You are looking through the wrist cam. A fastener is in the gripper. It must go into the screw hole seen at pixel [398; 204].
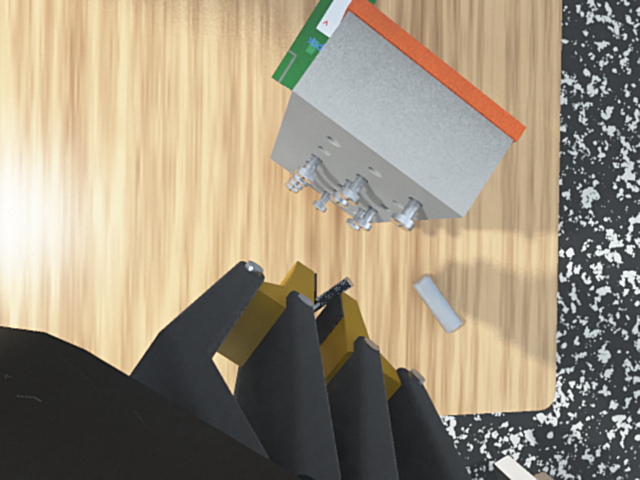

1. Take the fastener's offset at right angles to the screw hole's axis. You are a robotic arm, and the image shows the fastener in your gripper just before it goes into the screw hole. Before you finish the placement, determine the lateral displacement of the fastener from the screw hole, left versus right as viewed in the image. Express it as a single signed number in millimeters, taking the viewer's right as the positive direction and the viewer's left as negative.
+0.7 mm
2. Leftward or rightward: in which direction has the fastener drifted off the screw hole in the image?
Rightward
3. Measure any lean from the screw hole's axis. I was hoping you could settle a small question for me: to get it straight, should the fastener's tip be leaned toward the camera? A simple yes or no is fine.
No
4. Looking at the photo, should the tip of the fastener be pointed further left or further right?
It should be pointed further left.
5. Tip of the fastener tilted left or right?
Right
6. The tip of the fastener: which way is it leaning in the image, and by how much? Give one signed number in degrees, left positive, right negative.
-20.8°
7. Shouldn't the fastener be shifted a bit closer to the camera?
No
